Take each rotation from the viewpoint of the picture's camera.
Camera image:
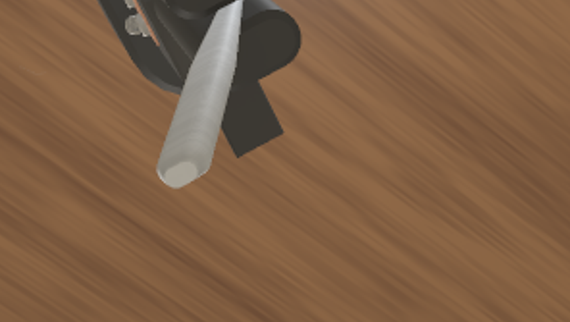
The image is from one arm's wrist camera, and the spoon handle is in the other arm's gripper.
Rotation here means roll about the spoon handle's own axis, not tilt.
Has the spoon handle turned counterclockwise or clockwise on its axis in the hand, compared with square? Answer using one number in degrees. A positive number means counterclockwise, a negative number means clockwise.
5
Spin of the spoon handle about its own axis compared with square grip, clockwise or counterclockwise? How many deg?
5° counterclockwise
